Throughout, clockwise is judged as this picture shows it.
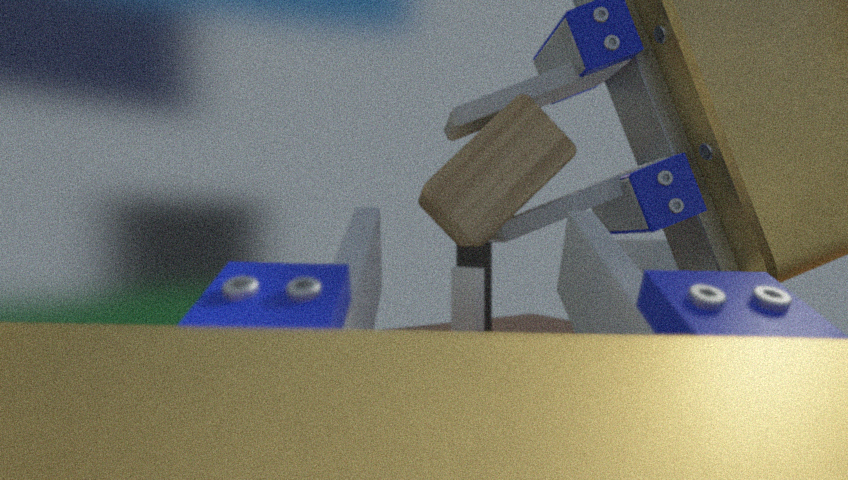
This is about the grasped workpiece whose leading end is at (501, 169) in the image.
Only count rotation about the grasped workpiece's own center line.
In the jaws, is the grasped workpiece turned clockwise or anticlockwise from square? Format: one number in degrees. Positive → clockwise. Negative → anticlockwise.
-22
